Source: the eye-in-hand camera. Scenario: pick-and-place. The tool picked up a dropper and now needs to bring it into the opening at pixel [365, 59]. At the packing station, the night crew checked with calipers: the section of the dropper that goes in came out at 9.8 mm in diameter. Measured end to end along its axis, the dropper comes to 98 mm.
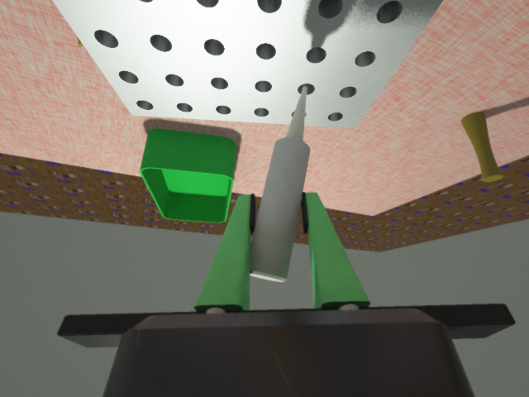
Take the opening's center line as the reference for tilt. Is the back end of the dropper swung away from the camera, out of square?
No

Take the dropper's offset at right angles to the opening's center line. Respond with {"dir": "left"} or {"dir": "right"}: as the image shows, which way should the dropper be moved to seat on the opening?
{"dir": "right"}

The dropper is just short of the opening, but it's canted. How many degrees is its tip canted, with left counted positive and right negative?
-10°

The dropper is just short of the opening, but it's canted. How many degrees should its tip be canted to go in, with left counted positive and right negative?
+10°
